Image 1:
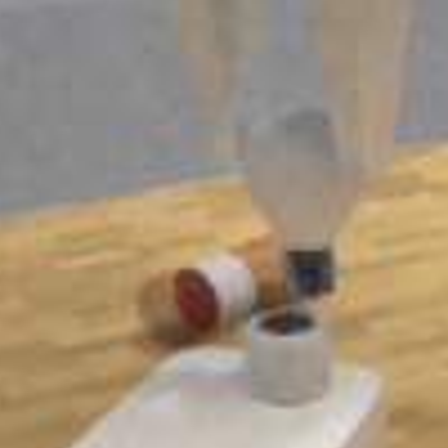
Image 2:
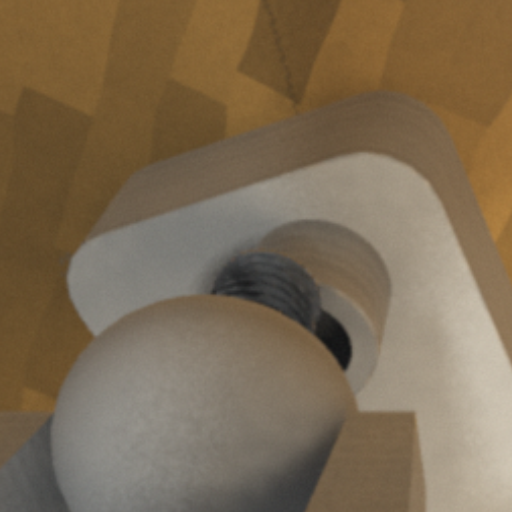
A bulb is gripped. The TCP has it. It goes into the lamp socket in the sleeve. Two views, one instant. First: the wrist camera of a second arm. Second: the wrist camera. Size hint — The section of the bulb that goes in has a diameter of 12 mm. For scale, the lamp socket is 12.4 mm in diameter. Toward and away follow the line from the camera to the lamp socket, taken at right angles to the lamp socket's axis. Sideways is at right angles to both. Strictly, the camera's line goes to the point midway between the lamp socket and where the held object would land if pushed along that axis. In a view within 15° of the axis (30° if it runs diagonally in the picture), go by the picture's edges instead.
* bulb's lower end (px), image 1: (309, 290)
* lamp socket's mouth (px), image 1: (286, 323)
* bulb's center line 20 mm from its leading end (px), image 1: (306, 204)
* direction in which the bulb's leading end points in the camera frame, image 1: [0.07, 0.93, 0.36]
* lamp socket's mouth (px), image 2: (301, 346)
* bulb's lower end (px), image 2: (270, 293)
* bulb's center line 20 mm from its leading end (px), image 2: (232, 394)
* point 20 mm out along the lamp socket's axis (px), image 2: (270, 445)
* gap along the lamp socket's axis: 4.2 mm
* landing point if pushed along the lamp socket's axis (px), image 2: (277, 275)
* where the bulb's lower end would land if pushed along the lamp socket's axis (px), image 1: (310, 307)
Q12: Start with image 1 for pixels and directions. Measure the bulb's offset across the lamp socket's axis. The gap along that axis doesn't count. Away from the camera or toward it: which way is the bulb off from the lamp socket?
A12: away
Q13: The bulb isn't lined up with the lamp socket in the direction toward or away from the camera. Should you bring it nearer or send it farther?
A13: Nearer
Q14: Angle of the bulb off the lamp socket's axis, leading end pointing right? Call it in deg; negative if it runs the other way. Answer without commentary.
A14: 0
